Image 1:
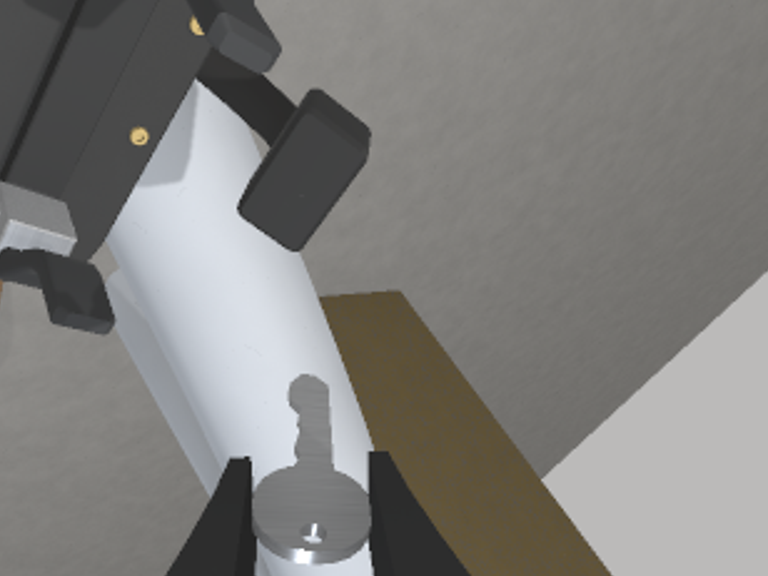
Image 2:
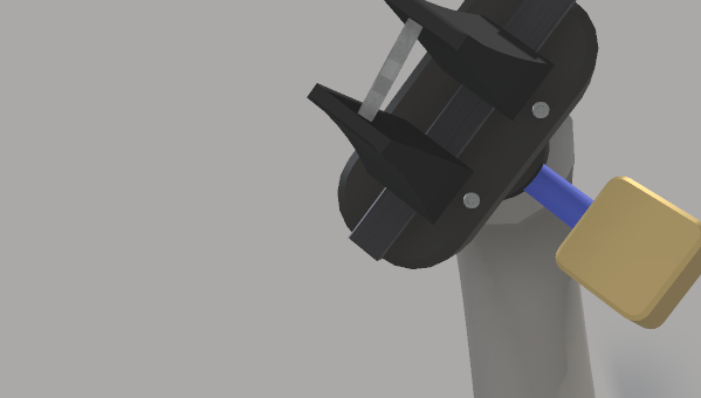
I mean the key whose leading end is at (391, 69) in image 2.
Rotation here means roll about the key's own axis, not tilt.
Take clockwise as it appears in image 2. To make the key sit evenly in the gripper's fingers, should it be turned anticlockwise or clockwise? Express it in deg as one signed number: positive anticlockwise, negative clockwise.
-8

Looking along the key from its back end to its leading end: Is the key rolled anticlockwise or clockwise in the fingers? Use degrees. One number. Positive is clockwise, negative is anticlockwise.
+8

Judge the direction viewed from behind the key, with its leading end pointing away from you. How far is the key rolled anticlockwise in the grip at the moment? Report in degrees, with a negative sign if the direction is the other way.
-8
